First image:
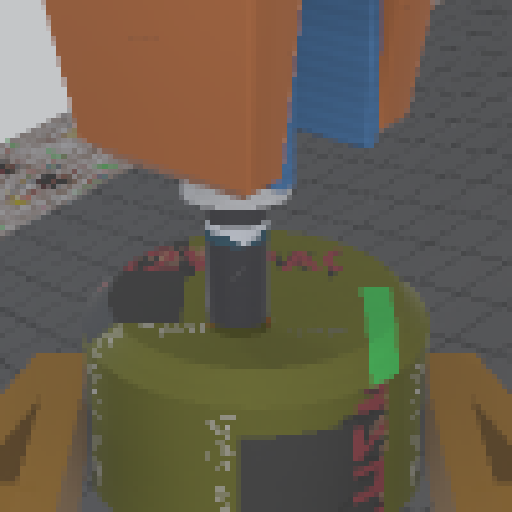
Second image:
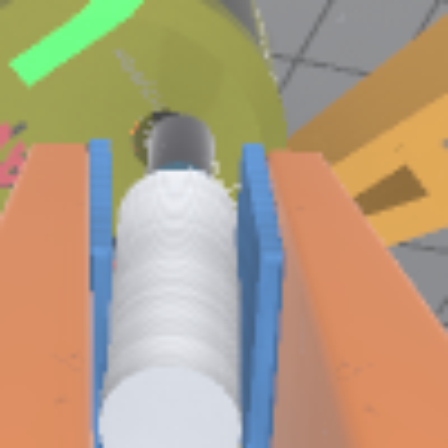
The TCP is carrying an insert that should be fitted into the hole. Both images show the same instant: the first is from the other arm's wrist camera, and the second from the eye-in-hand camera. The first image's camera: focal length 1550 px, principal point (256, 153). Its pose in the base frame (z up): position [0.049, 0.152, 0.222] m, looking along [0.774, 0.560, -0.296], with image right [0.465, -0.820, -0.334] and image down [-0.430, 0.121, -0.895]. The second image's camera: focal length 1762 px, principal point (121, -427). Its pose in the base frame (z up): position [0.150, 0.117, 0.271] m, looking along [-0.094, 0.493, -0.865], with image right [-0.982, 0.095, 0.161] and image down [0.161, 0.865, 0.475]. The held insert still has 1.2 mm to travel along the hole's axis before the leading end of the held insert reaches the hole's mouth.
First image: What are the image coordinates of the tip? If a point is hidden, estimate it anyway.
(237, 316)
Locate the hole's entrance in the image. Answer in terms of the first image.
(240, 321)
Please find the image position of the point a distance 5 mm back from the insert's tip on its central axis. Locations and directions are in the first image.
(237, 257)
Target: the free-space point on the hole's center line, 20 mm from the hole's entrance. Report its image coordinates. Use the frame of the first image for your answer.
(239, 91)
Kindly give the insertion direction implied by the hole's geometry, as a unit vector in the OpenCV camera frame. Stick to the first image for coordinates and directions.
[0.00, 0.92, 0.38]
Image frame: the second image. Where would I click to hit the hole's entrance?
(165, 141)
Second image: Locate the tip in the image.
(181, 141)
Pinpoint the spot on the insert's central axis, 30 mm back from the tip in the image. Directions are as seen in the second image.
(170, 410)
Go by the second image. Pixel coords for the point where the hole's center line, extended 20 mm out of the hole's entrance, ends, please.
(178, 288)
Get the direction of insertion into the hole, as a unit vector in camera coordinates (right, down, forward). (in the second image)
[-0.02, -0.18, 0.98]
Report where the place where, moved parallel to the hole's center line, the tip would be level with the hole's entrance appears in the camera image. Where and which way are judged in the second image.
(180, 134)
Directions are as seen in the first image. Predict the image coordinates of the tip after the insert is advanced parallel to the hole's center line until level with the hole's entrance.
(238, 329)
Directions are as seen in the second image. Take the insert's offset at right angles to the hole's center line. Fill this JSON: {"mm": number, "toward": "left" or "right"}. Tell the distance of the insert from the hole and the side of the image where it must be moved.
{"mm": 1, "toward": "left"}
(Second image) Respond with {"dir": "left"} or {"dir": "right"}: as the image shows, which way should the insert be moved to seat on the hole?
{"dir": "left"}
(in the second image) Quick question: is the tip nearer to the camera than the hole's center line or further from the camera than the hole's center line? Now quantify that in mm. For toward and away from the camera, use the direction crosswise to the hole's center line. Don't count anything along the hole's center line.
Nearer, 1 mm
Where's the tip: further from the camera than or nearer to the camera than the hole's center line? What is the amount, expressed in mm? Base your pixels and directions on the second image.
Nearer, 1 mm
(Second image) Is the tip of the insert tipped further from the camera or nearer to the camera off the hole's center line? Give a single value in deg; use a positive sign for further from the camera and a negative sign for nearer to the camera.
-3
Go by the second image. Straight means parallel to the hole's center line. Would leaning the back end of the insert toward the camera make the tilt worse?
No
